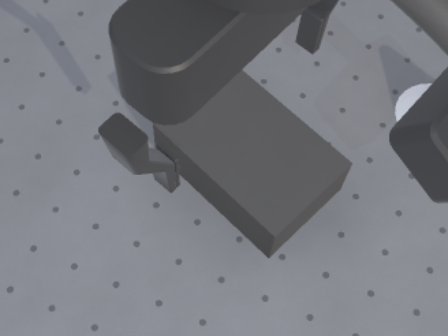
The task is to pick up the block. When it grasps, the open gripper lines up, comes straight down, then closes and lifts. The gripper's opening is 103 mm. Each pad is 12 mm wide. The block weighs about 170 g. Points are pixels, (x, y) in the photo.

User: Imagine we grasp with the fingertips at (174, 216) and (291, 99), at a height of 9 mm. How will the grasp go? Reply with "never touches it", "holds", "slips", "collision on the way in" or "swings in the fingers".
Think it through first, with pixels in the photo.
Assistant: Way in: clear.
The fingers overlap it by 25 mm from their tips.
Width at the pads: 60 mm
Once gripped, the pads press on it head-on.
Weight: about 170 g
Center of mass: (249, 157), 9 mm horizontally from the middle of where it's gripped
The pads can hold that.
Answer: holds
